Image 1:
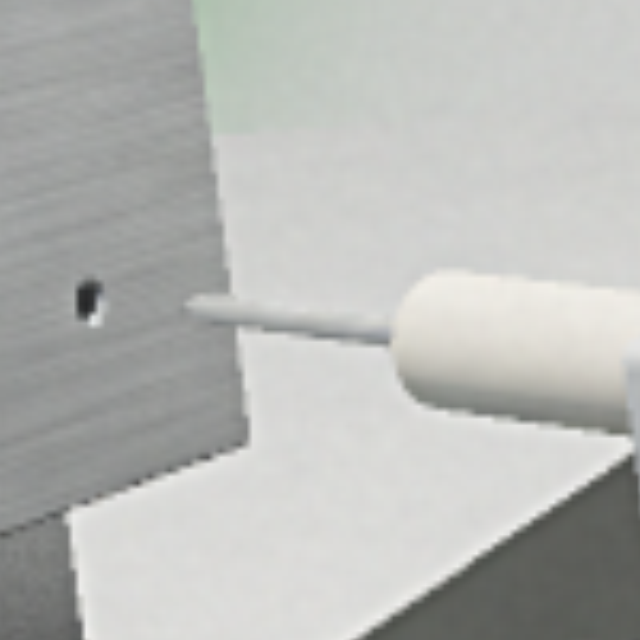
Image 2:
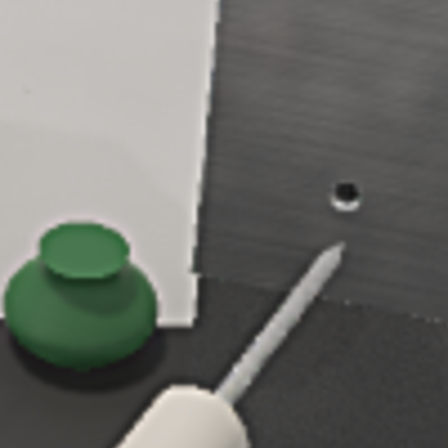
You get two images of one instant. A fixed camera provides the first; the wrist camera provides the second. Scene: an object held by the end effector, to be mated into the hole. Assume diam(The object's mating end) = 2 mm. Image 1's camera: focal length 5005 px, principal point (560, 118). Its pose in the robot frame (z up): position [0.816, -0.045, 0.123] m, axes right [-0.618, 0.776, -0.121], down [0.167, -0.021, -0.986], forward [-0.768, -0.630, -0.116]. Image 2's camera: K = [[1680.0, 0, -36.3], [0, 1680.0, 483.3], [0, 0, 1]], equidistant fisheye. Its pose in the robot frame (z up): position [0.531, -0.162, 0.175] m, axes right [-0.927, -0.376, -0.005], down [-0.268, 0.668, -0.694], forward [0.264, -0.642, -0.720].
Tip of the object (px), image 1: (179, 306)
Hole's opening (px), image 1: (90, 302)
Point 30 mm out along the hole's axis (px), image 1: (414, 294)
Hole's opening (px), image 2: (345, 195)
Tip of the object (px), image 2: (341, 244)
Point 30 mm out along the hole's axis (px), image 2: (311, 374)
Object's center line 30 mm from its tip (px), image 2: (211, 415)
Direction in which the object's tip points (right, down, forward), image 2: [0.55, -0.63, 0.55]
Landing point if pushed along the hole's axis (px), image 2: (349, 201)
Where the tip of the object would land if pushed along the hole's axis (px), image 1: (95, 308)

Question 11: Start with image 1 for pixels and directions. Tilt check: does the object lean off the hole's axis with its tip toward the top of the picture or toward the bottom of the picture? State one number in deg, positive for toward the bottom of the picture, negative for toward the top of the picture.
-5

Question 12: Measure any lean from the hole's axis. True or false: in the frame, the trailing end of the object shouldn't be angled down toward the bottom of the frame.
True

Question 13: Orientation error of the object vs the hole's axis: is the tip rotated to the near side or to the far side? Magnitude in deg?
Far side, 17°

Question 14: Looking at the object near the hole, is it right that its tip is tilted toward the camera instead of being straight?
No

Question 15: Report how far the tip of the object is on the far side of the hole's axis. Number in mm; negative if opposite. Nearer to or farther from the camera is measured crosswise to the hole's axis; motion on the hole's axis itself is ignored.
0.6

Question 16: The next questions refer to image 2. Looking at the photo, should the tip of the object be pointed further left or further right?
It should be pointed further left.

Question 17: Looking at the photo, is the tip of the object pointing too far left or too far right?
It's pointing too far right.
